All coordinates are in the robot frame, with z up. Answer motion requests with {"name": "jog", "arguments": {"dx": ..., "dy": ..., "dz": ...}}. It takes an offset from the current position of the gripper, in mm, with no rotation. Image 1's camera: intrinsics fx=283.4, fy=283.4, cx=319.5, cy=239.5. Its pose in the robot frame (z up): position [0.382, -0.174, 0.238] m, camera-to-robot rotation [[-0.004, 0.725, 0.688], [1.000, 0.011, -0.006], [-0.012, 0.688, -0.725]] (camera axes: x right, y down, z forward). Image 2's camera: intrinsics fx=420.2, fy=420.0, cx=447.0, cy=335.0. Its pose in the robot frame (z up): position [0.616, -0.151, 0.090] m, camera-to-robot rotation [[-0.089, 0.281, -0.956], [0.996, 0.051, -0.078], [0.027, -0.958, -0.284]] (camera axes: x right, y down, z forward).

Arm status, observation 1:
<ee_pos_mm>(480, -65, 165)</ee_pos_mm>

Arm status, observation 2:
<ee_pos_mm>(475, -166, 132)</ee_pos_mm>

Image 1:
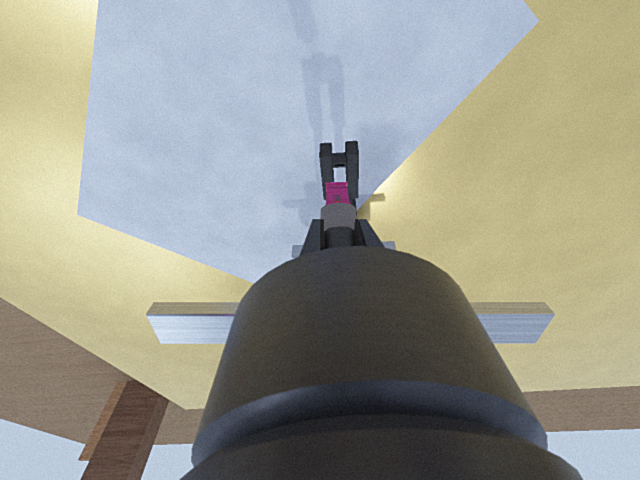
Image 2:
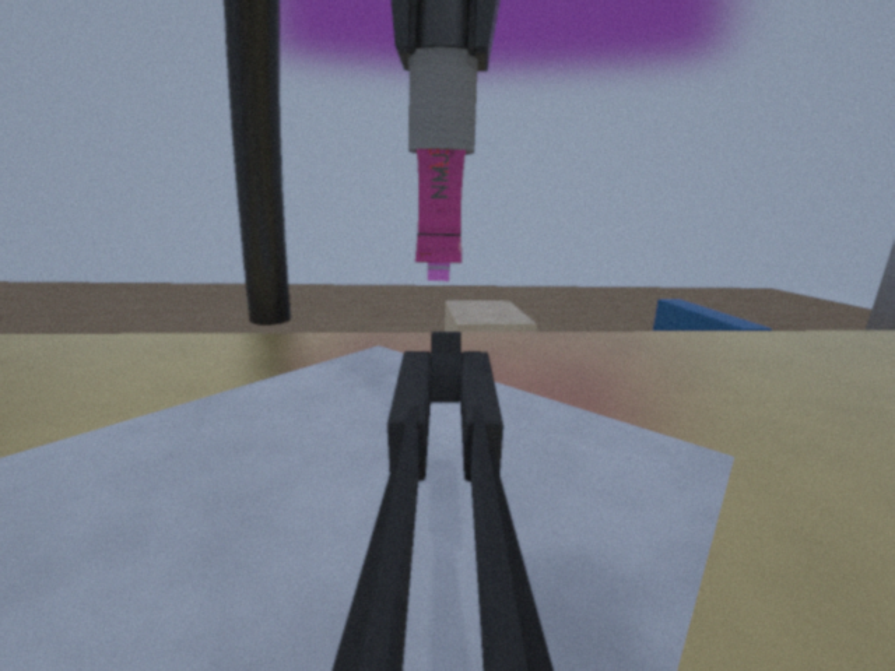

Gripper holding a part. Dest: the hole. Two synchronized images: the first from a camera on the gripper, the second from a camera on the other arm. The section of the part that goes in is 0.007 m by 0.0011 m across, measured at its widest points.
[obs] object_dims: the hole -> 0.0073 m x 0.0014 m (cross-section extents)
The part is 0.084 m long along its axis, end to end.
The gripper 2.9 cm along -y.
{"name": "jog", "arguments": {"dx": 0, "dy": -29, "dz": 0}}
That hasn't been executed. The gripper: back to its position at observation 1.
{"name": "jog", "arguments": {"dx": 5, "dy": 101, "dz": 33}}
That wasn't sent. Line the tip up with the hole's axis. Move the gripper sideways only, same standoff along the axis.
{"name": "jog", "arguments": {"dx": -7, "dy": 2, "dz": -1}}
